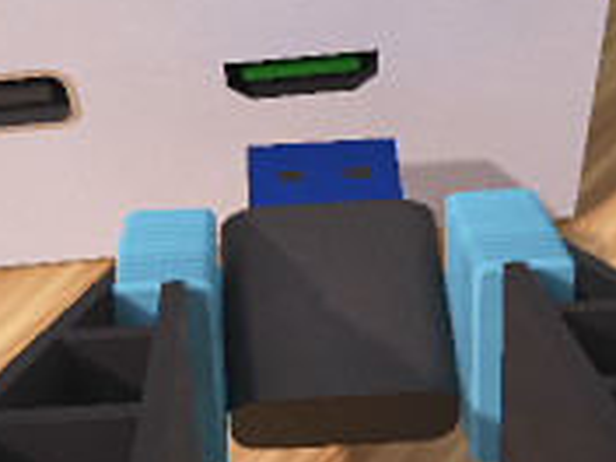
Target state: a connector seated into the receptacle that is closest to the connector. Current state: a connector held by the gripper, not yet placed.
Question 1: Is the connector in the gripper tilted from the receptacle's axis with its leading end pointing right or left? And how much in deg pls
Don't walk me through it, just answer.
0°
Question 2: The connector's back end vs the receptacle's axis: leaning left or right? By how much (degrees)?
0°
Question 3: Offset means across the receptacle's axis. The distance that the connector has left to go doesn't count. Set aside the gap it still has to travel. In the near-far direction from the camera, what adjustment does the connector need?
Move it nearer the camera.
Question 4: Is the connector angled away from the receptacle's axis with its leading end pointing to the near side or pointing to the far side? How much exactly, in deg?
0°
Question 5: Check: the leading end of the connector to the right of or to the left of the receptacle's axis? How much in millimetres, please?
Right, 1.1 mm
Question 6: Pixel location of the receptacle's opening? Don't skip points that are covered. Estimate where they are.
(301, 76)
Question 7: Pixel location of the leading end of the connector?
(320, 155)
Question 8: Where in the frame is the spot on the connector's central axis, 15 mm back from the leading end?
(331, 282)
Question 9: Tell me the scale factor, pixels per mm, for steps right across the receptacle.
10.4
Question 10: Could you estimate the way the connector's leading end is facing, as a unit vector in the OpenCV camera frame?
[-0.04, -0.81, 0.59]
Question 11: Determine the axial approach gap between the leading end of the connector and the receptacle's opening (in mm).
7.4 mm
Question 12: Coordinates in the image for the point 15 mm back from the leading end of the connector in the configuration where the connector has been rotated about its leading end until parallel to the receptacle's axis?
(331, 282)
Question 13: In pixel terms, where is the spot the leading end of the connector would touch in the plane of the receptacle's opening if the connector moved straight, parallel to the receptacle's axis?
(315, 99)
